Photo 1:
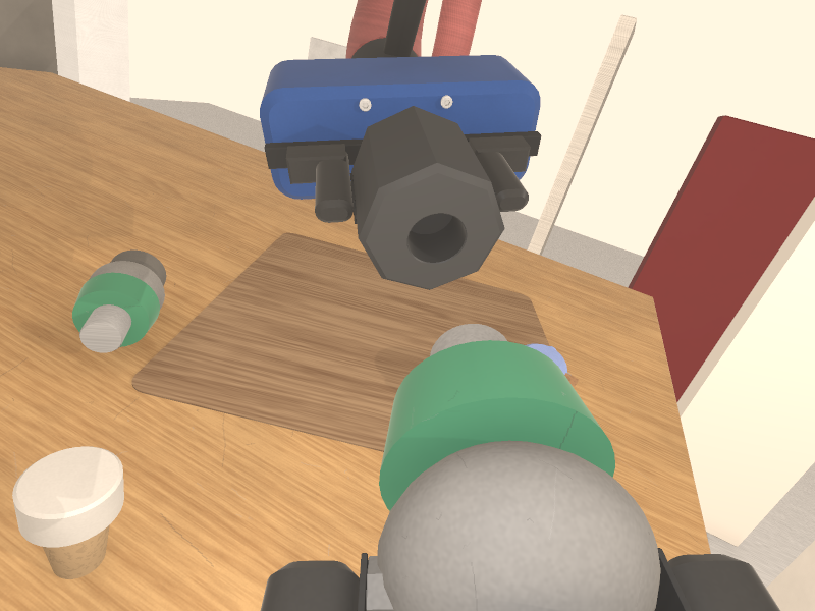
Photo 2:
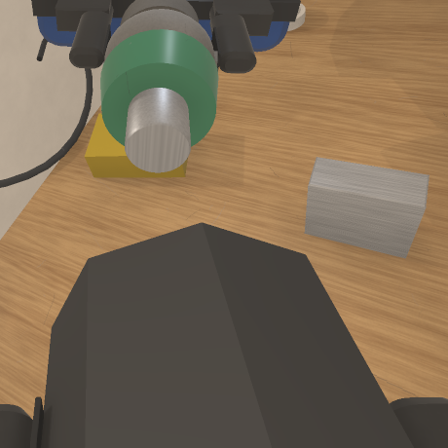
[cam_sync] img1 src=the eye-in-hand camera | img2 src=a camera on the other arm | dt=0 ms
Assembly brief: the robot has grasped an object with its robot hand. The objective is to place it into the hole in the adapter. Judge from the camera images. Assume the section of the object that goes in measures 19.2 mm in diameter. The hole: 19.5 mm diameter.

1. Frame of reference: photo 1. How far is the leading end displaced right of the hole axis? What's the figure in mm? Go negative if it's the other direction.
-1
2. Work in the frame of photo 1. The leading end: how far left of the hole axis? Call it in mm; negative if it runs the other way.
1
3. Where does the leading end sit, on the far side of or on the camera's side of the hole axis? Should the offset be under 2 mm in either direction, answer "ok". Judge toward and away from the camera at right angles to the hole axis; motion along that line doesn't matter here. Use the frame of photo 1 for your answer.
camera's side
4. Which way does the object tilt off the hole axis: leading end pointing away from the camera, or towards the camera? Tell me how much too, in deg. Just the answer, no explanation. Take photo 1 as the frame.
11° away
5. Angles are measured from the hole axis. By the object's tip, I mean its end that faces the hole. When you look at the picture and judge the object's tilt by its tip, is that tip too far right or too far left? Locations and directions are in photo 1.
The tip is too far right.
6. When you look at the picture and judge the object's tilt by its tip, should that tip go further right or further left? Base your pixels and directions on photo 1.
The tip should go further left.
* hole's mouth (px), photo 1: [437, 239]
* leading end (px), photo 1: [469, 354]
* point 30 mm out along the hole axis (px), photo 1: [456, 299]
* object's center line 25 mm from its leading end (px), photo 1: [486, 437]
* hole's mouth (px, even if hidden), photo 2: [178, 319]
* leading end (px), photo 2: [157, 150]
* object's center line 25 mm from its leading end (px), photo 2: [158, 100]
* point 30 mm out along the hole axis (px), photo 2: [158, 215]
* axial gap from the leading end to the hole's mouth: 54 mm
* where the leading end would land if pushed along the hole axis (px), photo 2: [193, 305]
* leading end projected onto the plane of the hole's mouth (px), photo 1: [430, 230]
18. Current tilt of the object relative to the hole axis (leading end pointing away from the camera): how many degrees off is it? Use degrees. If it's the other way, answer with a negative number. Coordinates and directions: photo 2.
8
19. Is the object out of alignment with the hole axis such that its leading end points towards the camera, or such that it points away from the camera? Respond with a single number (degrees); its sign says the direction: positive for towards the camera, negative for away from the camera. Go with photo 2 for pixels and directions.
-8
